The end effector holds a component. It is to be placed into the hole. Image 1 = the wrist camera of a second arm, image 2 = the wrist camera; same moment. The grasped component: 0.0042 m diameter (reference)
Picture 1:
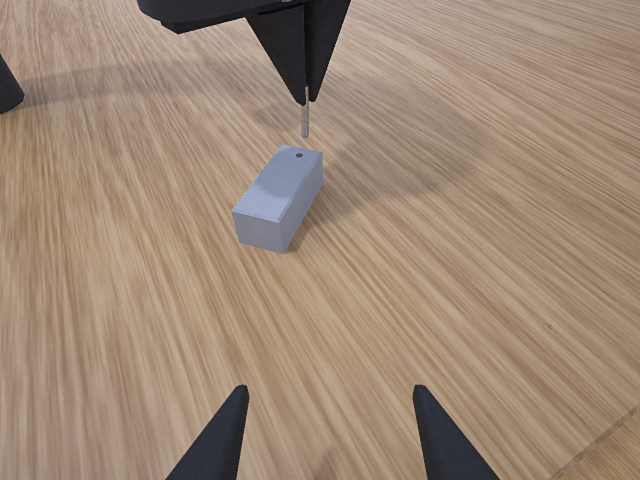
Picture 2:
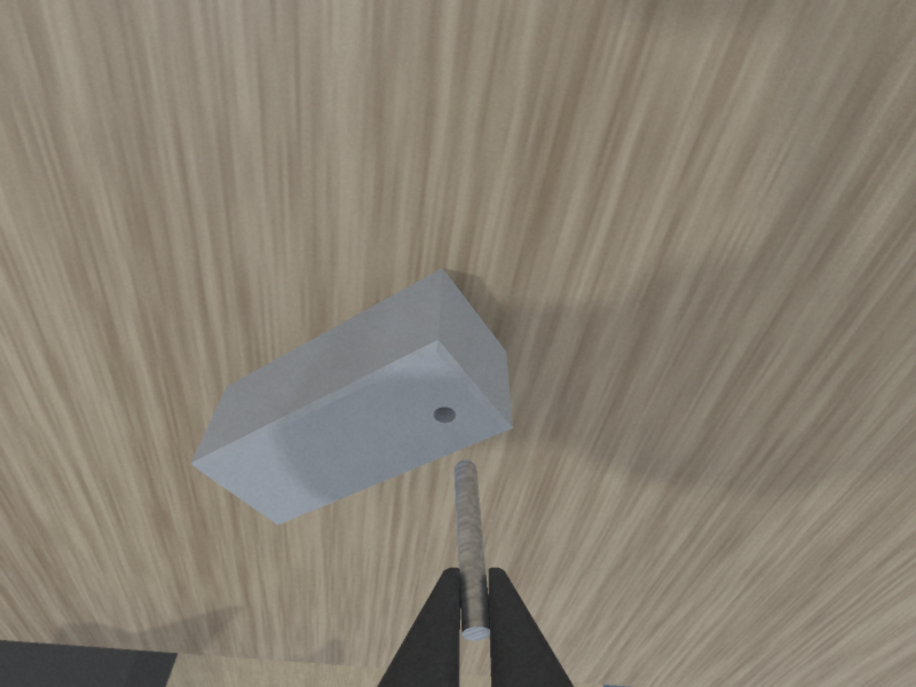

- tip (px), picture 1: (305, 138)
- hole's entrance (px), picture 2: (444, 415)
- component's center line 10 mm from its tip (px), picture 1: (305, 121)
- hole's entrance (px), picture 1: (299, 155)
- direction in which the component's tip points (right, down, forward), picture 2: [-0.04, -0.63, 0.78]
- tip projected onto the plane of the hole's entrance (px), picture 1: (305, 153)
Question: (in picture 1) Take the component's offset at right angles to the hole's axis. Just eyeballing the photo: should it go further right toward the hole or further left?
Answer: It should go further left.
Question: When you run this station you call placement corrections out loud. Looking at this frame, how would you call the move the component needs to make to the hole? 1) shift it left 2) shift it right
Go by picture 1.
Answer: 1
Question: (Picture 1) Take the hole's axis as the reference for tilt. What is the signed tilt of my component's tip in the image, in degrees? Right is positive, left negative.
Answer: -3°
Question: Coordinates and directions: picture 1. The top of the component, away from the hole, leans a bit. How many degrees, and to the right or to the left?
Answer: 3° to the right
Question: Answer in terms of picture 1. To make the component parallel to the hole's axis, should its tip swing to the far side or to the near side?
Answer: far side
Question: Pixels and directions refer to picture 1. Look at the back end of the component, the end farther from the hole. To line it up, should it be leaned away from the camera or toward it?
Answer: Toward it
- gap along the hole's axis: 11 mm
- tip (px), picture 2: (464, 462)
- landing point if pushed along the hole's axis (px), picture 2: (465, 419)
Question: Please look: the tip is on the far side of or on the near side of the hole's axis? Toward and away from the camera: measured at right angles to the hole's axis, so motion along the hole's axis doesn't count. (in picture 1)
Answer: far side
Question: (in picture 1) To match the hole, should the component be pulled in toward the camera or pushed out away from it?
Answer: Pulled in
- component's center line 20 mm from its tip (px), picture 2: (471, 565)
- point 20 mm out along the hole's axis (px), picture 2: (441, 502)
